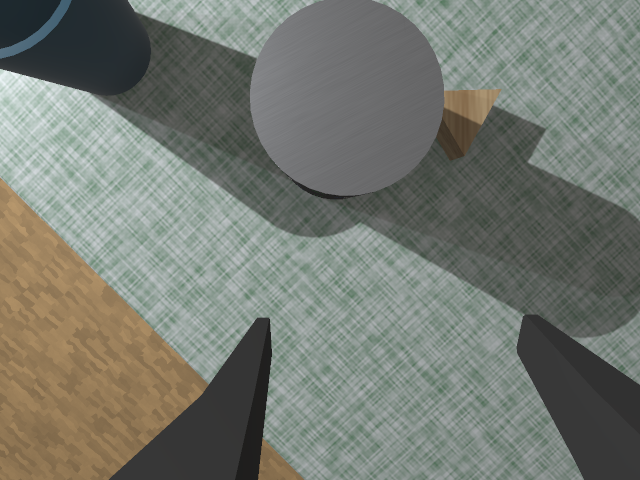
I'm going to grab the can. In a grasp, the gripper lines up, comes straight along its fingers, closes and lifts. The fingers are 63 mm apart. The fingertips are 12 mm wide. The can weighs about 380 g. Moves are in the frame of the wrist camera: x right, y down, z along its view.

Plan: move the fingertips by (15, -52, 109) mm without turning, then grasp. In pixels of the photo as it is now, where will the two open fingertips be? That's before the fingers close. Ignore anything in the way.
(326, 183) and (454, 182)

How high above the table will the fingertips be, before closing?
61 mm

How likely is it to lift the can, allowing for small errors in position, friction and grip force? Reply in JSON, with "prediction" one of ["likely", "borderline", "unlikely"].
{"prediction": "unlikely"}

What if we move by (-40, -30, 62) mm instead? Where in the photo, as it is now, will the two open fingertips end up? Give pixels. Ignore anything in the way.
(184, 224) and (346, 222)

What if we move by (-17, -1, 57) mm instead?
(241, 301) and (408, 299)

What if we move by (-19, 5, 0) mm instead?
(197, 354) and (446, 351)

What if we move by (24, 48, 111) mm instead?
(343, 385) and (470, 383)

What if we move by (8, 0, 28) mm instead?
(306, 316) and (507, 314)

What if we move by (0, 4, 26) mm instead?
(280, 329) and (482, 326)

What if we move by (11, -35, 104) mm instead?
(316, 216) and (448, 214)

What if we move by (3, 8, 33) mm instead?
(289, 339) and (483, 336)
